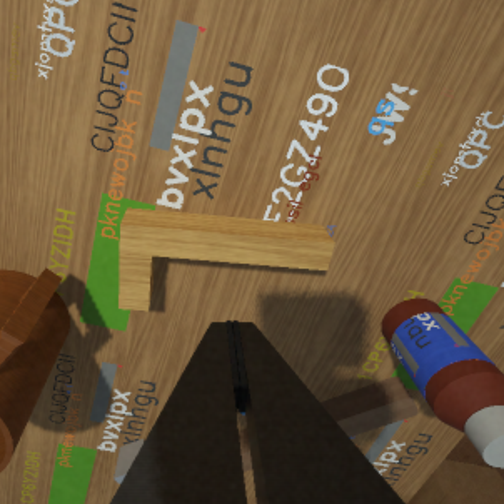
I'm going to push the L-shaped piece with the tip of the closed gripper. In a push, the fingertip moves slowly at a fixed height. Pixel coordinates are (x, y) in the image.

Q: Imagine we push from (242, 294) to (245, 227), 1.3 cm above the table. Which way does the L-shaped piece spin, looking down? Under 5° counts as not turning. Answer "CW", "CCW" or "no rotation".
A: CCW
